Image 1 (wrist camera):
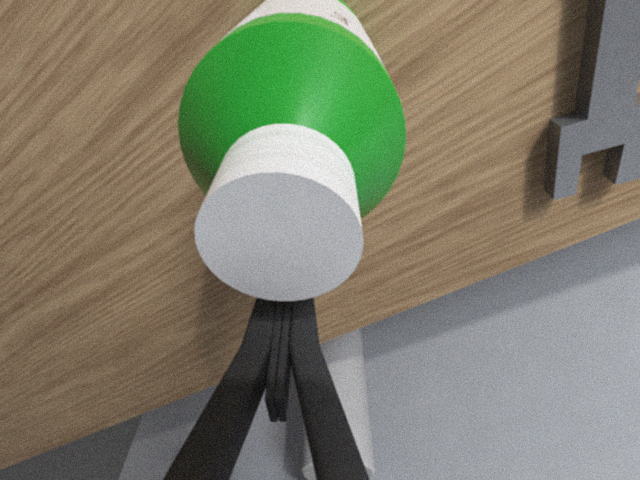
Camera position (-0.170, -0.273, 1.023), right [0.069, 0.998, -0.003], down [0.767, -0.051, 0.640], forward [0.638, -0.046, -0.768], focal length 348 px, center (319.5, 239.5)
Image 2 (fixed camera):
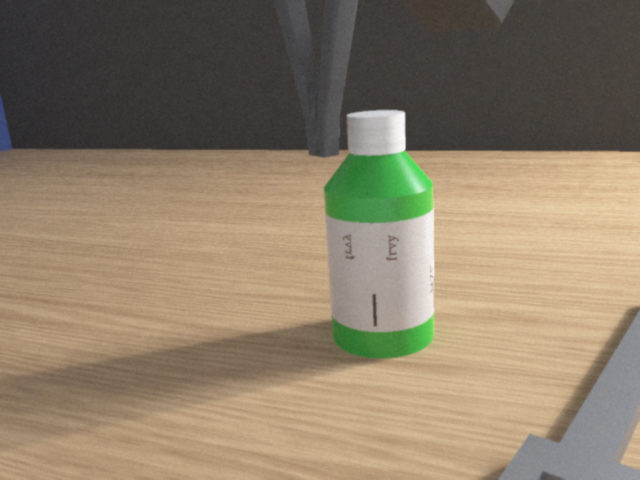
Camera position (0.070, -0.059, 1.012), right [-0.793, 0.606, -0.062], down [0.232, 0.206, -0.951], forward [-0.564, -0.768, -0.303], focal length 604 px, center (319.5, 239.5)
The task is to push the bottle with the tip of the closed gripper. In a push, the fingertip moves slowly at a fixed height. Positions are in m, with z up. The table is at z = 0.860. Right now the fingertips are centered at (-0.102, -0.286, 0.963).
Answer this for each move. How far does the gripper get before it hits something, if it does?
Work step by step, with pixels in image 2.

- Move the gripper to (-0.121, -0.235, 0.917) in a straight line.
Path of the gripper's tip: (323, 155) to (432, 260)
Height above the table: 0.103 m to 0.057 m
After 0.019 m, a finger hits the bottle at (352, 178).
Answer: About 0.019 m
